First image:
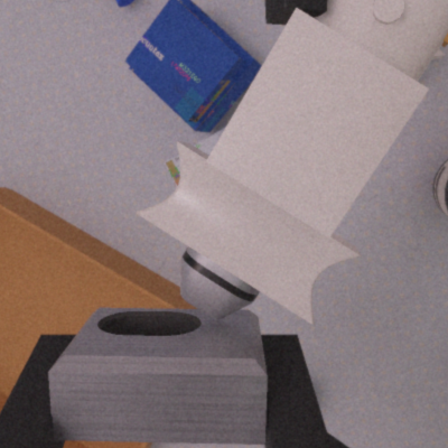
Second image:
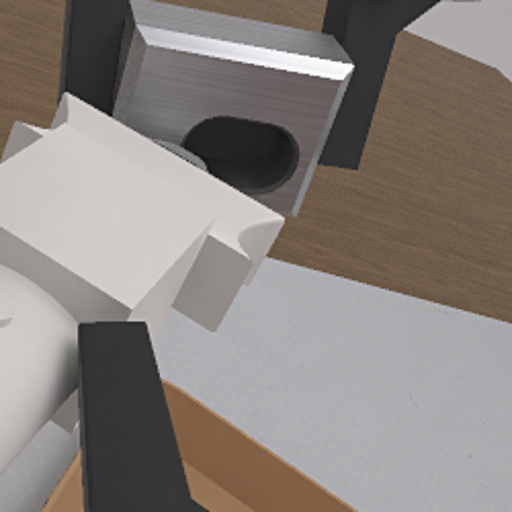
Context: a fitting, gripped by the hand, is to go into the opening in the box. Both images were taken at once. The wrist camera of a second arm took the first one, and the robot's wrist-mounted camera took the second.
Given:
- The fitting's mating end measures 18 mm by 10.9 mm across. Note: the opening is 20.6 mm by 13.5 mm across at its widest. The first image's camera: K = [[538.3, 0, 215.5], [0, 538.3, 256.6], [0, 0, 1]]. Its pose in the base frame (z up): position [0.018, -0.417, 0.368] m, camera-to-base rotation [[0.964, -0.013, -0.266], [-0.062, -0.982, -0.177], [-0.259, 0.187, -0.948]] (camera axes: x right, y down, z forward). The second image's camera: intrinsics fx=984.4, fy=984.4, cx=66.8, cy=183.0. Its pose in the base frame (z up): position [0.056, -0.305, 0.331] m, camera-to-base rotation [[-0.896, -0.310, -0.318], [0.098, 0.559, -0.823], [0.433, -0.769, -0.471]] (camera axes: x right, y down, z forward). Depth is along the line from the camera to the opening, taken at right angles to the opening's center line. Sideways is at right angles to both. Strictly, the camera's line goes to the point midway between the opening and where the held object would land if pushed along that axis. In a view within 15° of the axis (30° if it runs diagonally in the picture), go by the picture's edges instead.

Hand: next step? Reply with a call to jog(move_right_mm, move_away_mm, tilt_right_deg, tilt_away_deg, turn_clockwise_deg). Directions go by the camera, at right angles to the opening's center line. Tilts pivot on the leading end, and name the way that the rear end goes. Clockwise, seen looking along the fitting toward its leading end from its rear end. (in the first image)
jog(-11.1, -0.8, -30, 4, -8)
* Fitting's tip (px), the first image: (201, 305)
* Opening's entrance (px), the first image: (149, 322)
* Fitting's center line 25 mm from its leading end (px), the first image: (262, 207)
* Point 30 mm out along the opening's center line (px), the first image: (146, 182)
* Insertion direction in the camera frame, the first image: [-0.01, 0.97, 0.23]
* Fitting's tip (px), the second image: (180, 165)
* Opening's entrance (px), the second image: (238, 156)
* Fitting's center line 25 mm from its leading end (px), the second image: (121, 218)
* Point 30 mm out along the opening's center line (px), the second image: (275, 251)
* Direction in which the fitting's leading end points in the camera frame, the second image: [0.46, -0.35, 0.82]
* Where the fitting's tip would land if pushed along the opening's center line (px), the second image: (177, 155)
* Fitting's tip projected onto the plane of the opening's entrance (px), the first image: (201, 320)
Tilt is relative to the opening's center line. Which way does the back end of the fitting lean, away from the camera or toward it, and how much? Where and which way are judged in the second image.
Toward the camera, 18 degrees.
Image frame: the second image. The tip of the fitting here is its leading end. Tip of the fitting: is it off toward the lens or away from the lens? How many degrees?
Away from the lens, 18°
